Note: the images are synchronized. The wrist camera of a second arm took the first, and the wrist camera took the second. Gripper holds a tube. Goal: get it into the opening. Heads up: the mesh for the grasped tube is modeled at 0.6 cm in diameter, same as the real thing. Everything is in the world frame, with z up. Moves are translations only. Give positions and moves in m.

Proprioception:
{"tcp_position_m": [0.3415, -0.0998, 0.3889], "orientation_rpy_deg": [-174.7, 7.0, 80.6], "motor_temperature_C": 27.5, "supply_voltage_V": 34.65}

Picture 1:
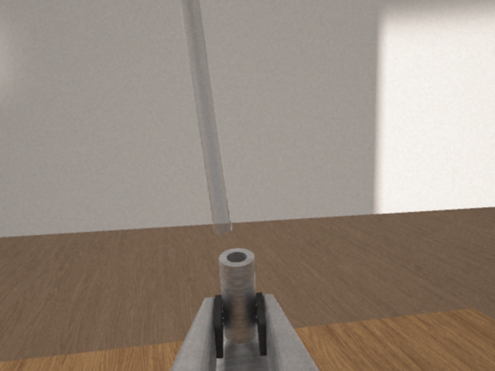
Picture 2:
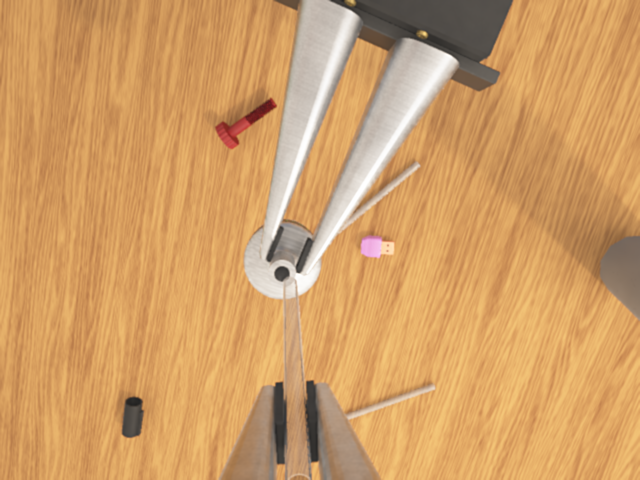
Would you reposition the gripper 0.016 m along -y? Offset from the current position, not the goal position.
[0.0000, -0.0160, 0.0000]
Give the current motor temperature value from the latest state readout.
27.5 C
